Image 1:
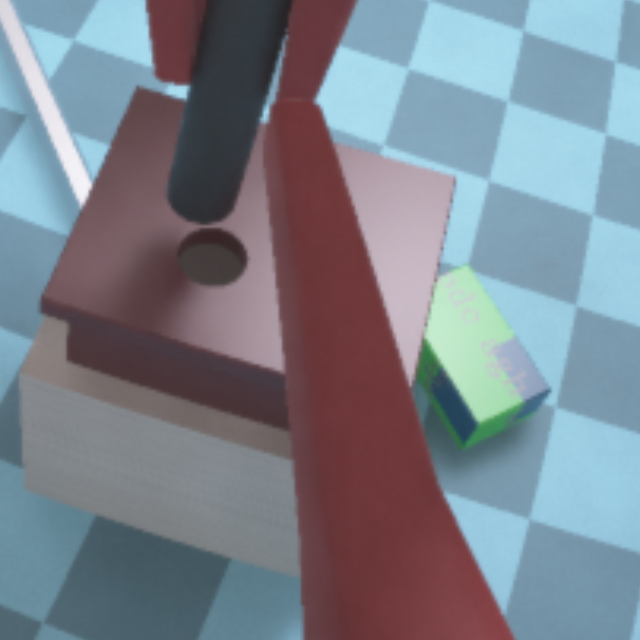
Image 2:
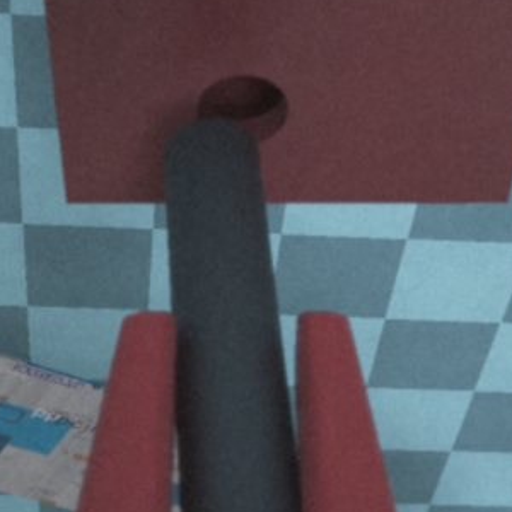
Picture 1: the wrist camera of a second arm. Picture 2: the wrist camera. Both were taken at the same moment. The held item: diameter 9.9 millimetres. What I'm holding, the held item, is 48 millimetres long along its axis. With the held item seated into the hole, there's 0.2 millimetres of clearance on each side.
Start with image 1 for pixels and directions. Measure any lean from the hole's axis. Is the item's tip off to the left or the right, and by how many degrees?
The left, 3°
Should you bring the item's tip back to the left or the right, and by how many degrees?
The right, 3°
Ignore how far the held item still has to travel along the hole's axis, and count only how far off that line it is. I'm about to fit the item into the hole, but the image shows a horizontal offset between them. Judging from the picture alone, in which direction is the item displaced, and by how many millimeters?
Left, 3 mm.
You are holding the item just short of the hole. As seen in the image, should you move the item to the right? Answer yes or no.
Yes
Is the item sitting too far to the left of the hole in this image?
Yes
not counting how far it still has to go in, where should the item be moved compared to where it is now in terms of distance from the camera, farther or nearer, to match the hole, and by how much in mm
nearer, 3 mm
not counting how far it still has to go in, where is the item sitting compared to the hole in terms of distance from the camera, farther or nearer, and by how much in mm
farther, 3 mm
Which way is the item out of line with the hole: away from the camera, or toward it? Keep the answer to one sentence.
It is out of line away from the camera.
